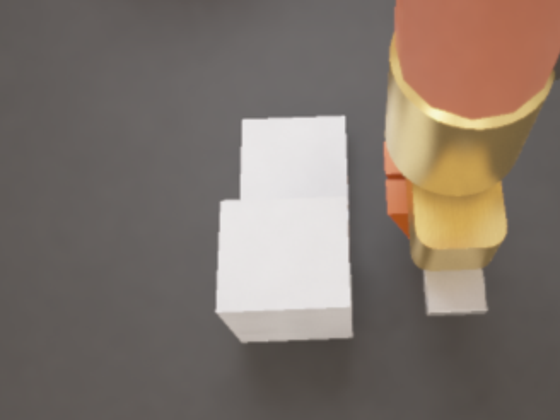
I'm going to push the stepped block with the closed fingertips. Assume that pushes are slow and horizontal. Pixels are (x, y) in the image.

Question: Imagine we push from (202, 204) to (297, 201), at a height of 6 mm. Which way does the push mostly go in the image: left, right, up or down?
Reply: right

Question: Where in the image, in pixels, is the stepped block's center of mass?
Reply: (292, 246)

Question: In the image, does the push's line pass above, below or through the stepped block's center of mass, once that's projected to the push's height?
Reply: Above it

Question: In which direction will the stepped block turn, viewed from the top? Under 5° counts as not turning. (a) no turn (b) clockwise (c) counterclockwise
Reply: b
